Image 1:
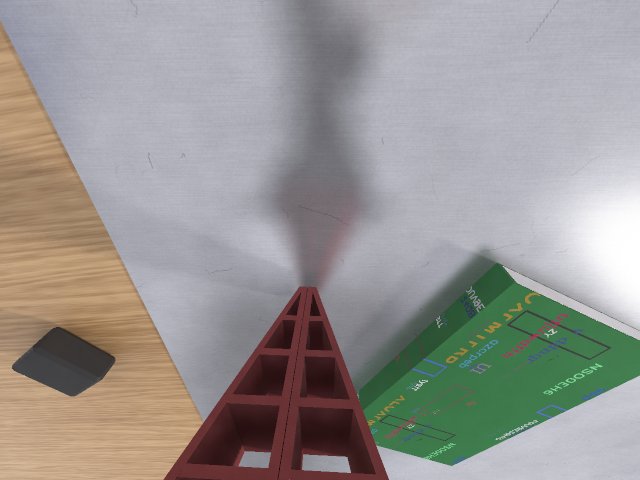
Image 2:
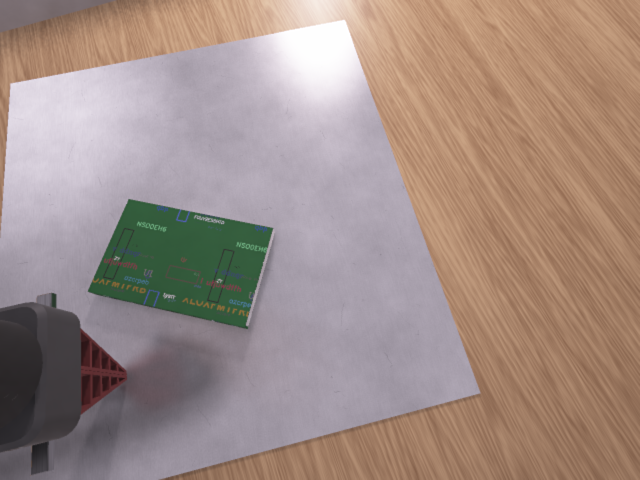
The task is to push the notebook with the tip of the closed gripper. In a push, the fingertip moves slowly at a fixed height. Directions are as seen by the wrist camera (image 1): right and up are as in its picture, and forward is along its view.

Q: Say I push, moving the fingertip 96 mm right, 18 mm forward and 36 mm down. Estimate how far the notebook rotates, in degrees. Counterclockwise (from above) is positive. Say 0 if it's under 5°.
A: -21

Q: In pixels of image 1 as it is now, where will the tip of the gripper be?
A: (491, 360)

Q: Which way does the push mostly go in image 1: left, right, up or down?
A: right
